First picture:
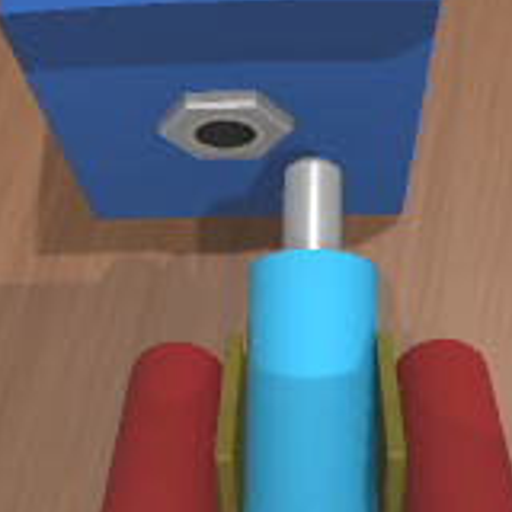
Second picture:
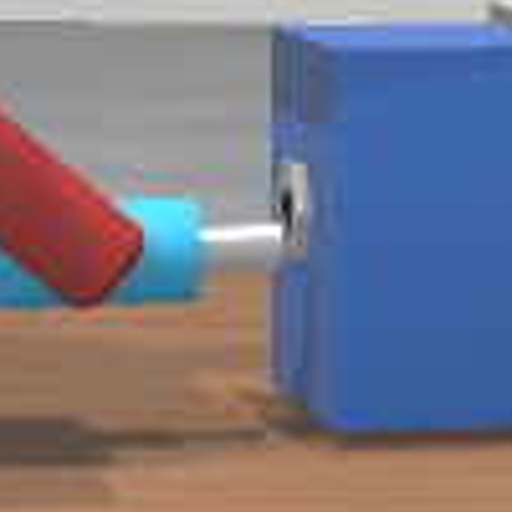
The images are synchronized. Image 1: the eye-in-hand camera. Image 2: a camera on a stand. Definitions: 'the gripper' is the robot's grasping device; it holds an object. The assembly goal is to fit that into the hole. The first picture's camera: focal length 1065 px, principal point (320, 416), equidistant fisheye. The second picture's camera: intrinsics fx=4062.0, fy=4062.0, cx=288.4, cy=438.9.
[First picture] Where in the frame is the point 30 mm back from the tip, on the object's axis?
(309, 470)

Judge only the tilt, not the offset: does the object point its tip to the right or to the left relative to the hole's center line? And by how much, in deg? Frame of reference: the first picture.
Right, 1°

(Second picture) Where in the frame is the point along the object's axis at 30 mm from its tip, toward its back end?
(30, 257)

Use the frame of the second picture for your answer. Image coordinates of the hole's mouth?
(287, 209)

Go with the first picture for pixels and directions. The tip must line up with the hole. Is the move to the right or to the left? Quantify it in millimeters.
Left, 8.5 mm

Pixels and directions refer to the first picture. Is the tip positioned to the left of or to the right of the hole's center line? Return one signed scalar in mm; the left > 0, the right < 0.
-8.5

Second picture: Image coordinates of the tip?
(285, 245)

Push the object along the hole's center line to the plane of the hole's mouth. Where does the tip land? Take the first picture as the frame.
(312, 147)

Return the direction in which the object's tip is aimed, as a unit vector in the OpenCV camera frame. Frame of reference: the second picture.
[0.98, -0.05, 0.18]

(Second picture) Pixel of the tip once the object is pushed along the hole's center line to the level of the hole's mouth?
(302, 244)

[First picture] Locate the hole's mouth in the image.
(225, 134)

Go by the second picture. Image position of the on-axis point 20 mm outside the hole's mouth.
(121, 213)

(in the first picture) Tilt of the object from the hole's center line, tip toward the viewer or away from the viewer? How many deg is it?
Toward, 1°

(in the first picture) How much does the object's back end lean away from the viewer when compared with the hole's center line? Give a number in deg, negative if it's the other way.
+1

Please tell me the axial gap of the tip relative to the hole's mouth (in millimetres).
2.0 mm

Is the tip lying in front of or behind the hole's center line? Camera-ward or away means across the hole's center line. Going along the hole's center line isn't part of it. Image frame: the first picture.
Behind

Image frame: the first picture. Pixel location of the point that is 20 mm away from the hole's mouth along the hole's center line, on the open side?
(221, 332)

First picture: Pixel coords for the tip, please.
(312, 165)
